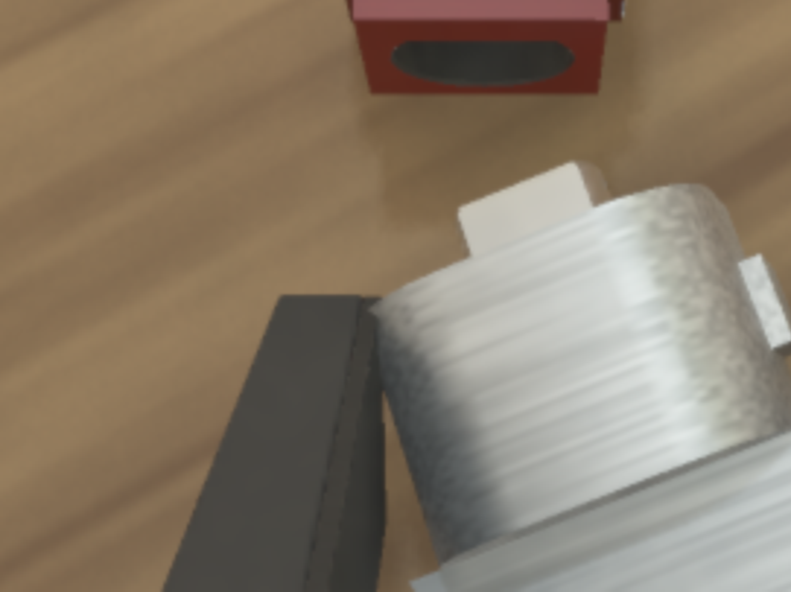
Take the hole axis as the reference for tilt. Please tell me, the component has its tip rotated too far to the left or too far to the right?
Too far to the left.
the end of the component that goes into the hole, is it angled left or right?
left
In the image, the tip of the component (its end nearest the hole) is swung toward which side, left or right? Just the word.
left
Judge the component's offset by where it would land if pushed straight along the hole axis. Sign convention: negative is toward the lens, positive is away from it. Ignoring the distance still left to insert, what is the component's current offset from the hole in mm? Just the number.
2.4
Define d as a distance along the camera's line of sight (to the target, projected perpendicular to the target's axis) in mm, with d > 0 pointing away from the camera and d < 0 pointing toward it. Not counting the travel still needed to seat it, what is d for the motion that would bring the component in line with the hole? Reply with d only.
-2.4
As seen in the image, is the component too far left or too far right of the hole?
Too far right
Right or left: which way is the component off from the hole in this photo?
It's off to the right.
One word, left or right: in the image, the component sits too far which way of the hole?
right
